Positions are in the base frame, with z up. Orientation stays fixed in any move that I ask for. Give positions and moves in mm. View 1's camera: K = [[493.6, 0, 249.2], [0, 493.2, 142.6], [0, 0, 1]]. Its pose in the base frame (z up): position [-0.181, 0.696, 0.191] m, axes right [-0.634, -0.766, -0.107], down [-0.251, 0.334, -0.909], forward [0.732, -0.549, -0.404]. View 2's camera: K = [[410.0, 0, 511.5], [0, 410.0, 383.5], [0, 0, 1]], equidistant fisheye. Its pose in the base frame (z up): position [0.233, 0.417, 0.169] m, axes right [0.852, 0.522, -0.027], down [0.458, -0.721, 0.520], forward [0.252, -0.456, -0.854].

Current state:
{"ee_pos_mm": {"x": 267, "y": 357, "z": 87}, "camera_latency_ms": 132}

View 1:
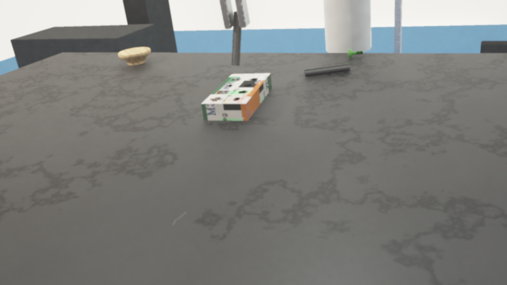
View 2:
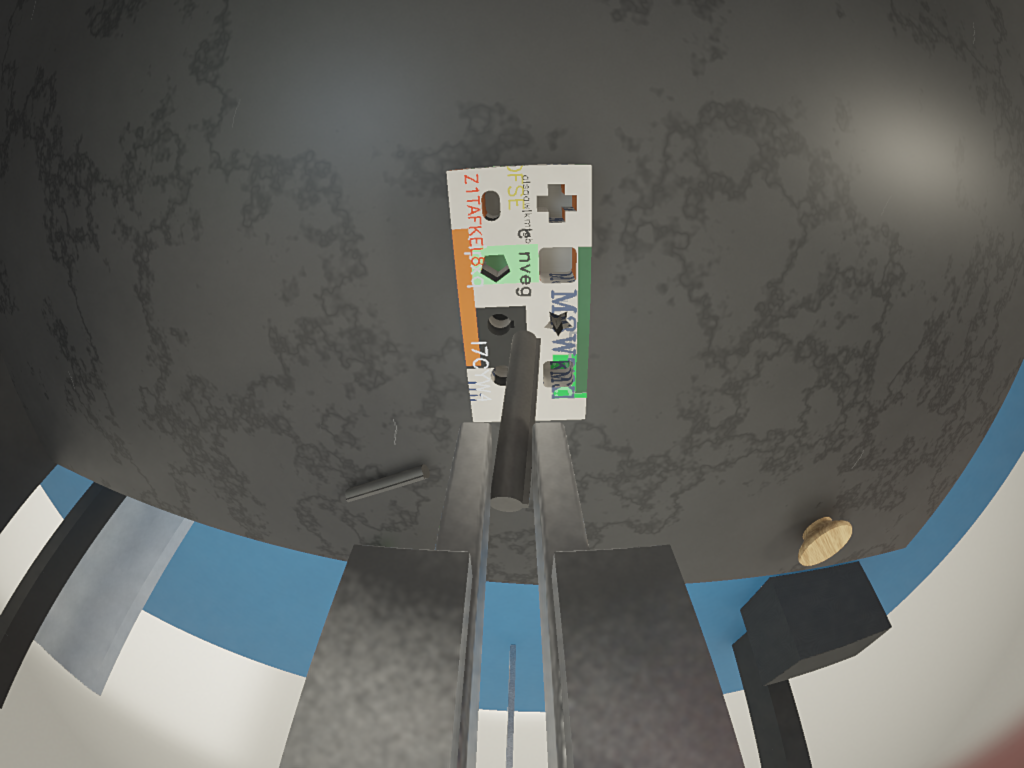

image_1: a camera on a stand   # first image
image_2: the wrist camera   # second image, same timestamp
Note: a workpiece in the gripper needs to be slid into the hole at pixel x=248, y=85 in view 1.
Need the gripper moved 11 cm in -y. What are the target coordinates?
{"x": 267, "y": 247, "z": 87}
